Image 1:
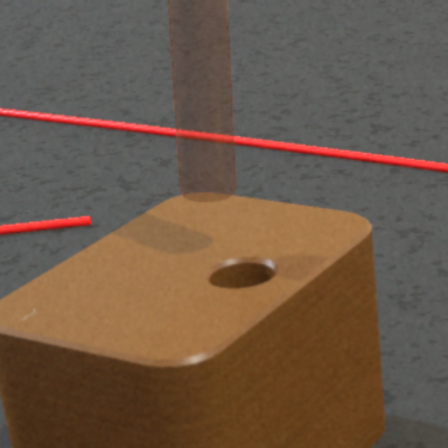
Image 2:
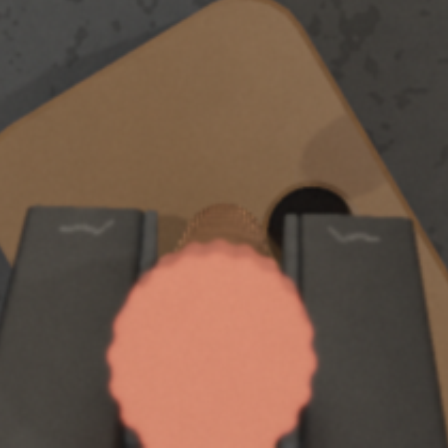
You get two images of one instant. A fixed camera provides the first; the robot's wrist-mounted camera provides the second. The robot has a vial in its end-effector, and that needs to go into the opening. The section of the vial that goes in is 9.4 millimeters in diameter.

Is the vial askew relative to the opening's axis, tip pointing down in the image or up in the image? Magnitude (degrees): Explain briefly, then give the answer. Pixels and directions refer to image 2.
Tip at (223, 245)
50 mm back along its center line: (218, 298)
If it were straight, that would be at (220, 347)
The difference has a component of 48.8 px up in the image
At about 13.33 px/mm, that's 48.8 / 13.33 = 3.7 mm
Its tail end leans asin(3.7 / 50) = 4° that way, so its tip points down in the image
So: down, 4°
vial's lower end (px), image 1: (208, 193)
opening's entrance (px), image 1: (241, 272)
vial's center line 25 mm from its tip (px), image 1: (200, 44)
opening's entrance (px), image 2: (312, 233)
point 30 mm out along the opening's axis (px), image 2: (329, 278)
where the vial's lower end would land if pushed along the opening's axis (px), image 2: (224, 231)
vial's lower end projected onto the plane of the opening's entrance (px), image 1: (215, 251)

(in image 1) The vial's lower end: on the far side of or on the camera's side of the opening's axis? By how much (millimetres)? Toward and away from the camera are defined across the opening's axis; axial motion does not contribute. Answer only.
far side, 9.9 mm

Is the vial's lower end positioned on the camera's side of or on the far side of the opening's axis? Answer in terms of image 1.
far side
